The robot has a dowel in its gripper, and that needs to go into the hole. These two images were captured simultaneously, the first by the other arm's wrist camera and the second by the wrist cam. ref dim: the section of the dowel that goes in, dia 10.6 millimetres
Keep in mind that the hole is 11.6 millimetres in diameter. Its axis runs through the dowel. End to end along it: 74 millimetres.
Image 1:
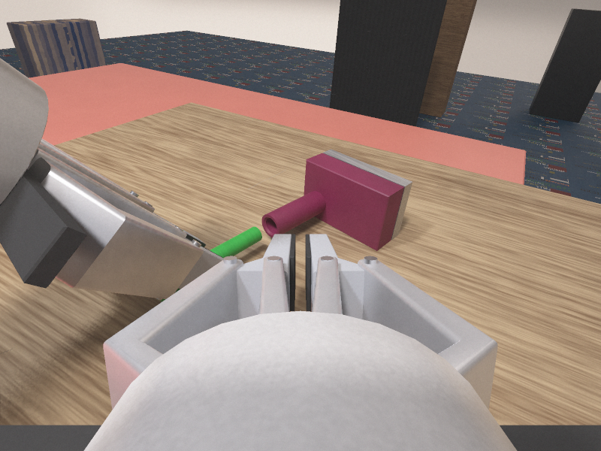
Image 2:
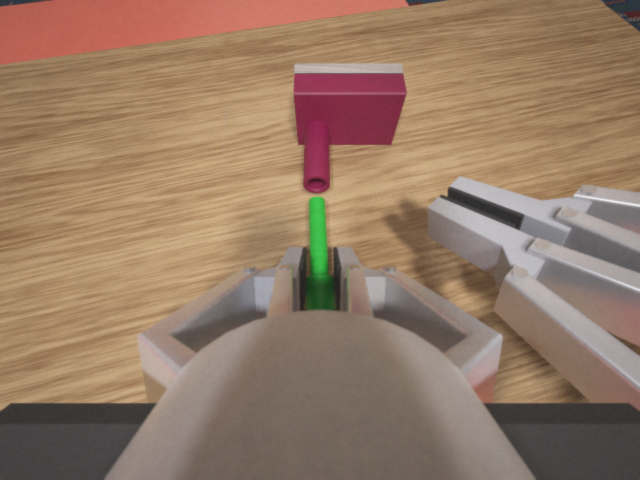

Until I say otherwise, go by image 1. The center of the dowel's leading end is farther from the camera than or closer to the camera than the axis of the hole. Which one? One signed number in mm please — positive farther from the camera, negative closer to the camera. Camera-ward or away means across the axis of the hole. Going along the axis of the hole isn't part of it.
-0.2

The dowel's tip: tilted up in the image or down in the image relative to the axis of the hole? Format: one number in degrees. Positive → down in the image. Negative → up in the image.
-1.6
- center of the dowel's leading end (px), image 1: [256, 233]
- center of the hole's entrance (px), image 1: [270, 226]
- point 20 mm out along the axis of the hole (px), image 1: [248, 237]
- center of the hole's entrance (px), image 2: [316, 185]
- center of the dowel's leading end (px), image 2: [316, 201]
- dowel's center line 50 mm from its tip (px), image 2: [319, 274]
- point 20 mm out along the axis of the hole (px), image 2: [316, 210]
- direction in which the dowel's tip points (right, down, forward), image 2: [-0.04, -0.90, 0.44]
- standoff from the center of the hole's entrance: 12.7 mm
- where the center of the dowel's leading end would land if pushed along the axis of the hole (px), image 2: [316, 185]
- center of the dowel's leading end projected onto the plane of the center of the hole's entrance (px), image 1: [270, 226]

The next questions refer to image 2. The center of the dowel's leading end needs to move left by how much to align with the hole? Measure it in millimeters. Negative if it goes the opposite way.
0.2
